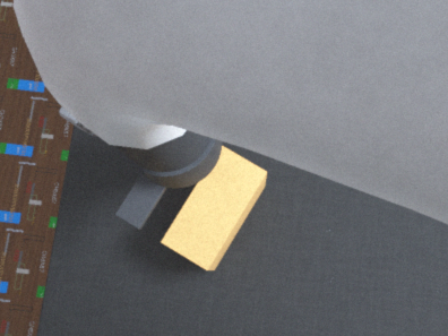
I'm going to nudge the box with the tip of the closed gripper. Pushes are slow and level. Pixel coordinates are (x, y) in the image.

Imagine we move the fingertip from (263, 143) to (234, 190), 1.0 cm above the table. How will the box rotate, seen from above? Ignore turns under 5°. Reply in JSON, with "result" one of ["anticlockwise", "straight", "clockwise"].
{"result": "straight"}
